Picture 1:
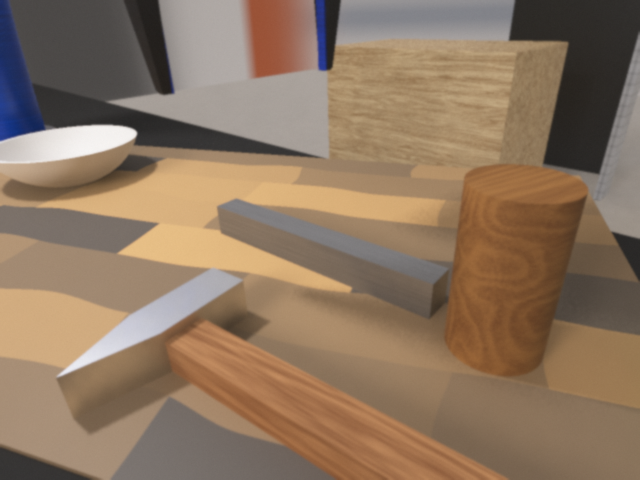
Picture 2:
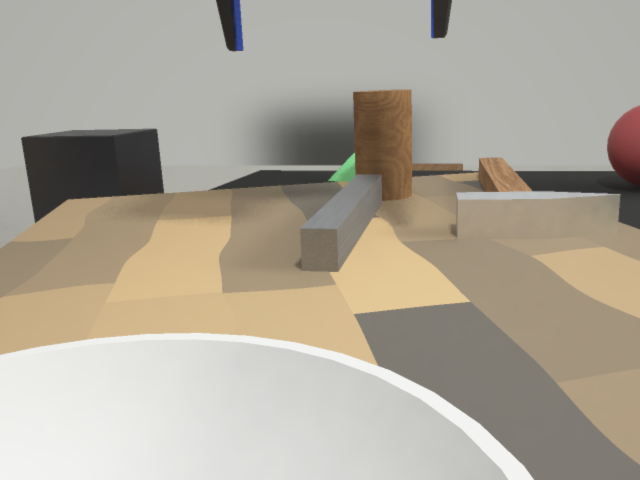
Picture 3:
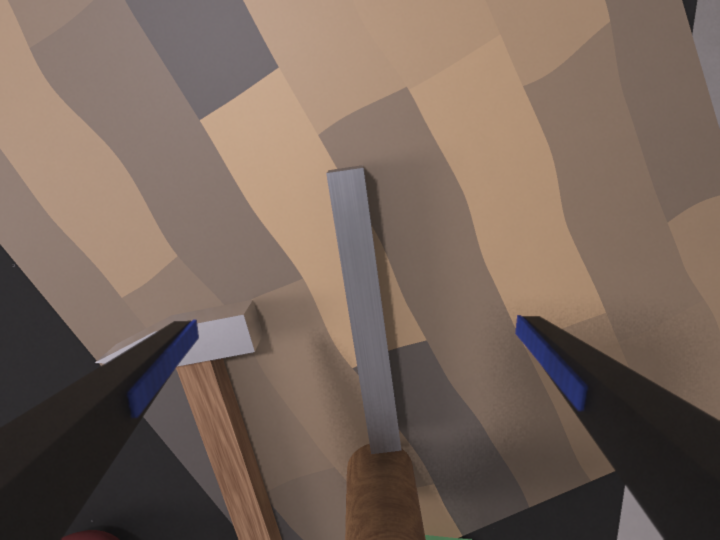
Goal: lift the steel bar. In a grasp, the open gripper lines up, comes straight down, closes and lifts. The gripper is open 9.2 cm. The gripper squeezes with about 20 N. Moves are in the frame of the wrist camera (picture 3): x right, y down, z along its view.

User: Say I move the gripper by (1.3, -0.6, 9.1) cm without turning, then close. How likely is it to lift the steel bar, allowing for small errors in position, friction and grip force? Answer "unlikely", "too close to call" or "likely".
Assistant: likely
